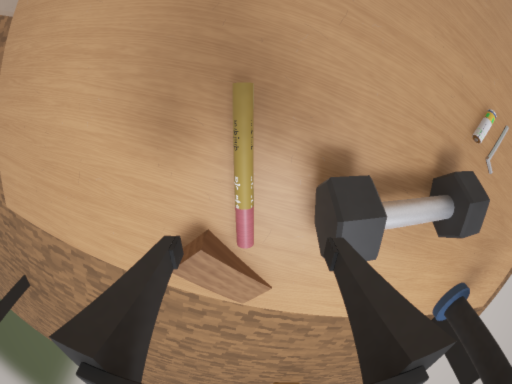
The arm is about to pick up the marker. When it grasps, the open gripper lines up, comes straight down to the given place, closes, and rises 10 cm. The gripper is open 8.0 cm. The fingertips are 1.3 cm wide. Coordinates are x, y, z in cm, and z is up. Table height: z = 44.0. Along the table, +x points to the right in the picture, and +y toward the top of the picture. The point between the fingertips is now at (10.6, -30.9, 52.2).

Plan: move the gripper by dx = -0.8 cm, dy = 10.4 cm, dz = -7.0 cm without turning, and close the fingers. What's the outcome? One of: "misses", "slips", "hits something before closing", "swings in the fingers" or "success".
misses

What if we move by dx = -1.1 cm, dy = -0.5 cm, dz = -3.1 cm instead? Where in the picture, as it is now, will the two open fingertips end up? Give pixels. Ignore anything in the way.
(180, 224) and (296, 227)

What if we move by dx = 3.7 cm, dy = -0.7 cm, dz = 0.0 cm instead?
(247, 257) and (377, 251)

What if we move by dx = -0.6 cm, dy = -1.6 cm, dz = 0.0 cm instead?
(178, 265) and (311, 268)

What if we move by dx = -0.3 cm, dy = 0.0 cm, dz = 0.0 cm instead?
(177, 244) and (320, 246)

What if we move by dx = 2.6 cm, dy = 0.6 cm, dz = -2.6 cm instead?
(231, 214) and (352, 214)

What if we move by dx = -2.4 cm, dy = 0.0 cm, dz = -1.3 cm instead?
(152, 231) and (280, 235)

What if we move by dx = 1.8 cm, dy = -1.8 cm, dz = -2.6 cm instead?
(222, 244) and (335, 244)

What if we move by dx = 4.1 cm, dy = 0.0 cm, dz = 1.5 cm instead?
(256, 264) and (397, 256)
